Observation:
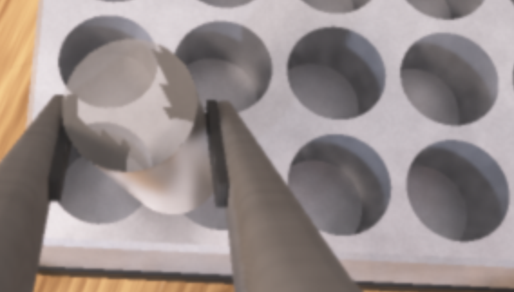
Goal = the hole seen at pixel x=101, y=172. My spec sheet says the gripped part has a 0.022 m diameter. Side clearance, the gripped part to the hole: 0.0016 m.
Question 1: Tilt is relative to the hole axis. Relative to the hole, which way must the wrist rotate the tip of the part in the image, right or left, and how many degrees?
Left, 10.3 degrees

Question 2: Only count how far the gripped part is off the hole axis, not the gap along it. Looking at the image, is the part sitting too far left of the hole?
No

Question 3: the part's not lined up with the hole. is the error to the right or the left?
to the right

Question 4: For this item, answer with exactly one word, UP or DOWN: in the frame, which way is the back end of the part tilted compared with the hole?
DOWN

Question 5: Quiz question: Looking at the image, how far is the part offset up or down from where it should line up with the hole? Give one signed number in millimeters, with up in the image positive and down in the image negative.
-0.8 mm

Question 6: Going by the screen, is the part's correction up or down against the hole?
The correction is up on the screen.

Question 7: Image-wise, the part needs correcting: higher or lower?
Higher
